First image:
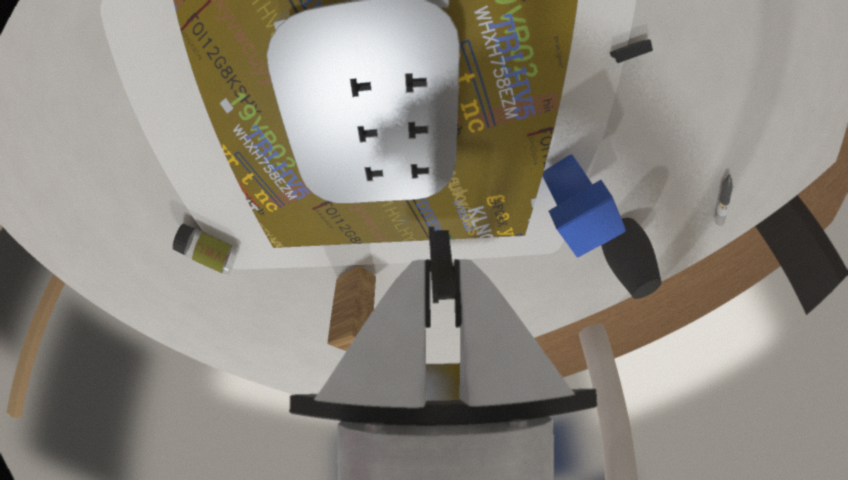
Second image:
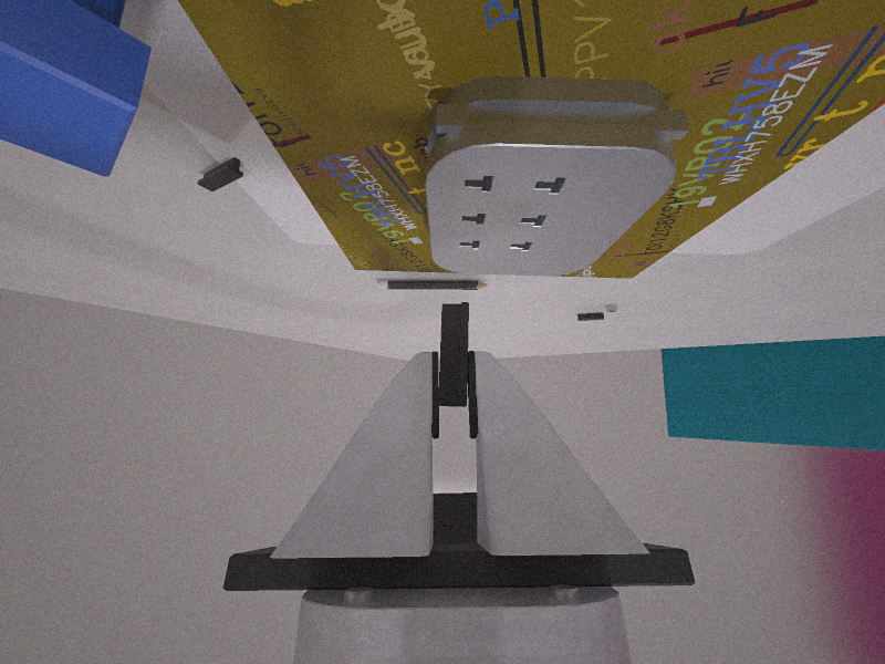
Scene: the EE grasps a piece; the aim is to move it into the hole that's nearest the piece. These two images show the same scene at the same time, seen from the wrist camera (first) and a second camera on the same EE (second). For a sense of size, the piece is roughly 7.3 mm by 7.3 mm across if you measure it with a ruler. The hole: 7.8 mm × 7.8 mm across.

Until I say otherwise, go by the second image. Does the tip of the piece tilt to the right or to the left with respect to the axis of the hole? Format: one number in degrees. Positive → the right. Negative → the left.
0
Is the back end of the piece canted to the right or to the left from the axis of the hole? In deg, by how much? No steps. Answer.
0 degrees
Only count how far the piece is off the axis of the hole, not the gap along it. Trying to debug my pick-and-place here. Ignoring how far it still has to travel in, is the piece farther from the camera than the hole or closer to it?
Closer
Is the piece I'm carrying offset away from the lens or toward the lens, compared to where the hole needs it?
It's offset toward the lens.
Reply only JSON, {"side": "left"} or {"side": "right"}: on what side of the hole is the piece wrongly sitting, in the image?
{"side": "left"}
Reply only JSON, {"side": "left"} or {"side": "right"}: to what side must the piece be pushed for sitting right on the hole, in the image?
{"side": "right"}
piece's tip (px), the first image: (438, 232)
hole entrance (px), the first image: (420, 171)
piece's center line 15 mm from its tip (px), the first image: (441, 265)
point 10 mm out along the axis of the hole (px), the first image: (420, 184)
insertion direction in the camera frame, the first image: [-0.05, -0.75, 0.65]
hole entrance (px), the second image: (478, 184)
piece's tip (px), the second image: (455, 304)
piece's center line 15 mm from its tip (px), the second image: (453, 358)
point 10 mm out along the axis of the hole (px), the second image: (478, 214)
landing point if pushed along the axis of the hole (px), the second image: (458, 182)
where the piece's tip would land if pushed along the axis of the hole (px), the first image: (433, 171)
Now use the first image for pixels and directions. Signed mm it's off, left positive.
-6 mm
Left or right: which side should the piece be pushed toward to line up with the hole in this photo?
left
